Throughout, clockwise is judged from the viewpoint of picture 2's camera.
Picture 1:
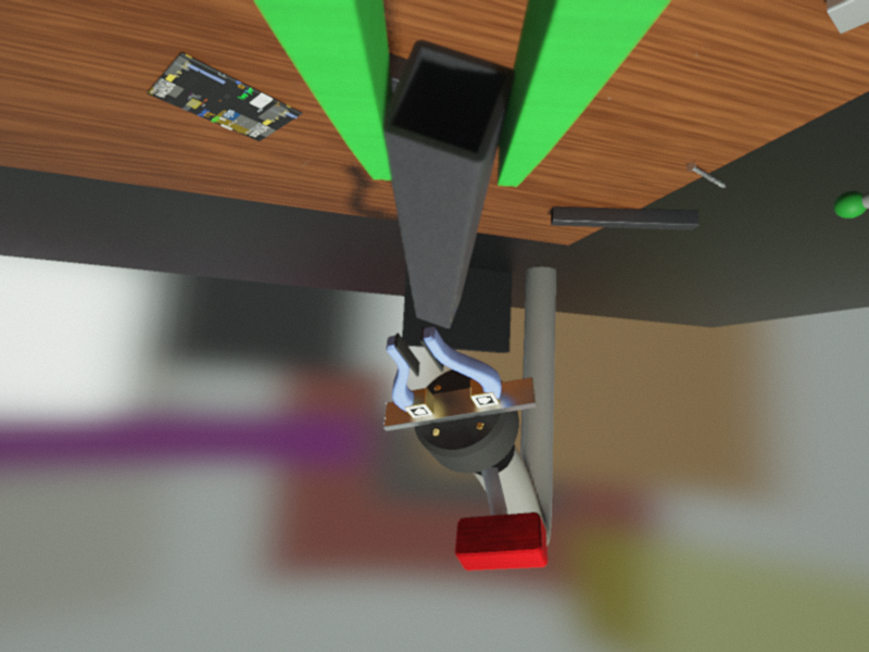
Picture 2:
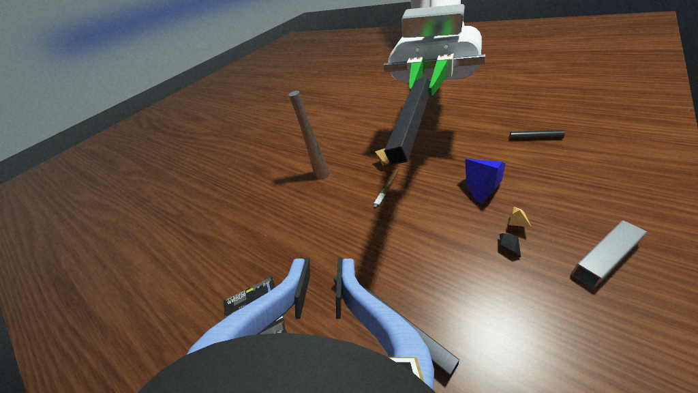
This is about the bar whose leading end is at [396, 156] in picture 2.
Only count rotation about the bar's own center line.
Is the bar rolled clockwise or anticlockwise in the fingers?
Anticlockwise
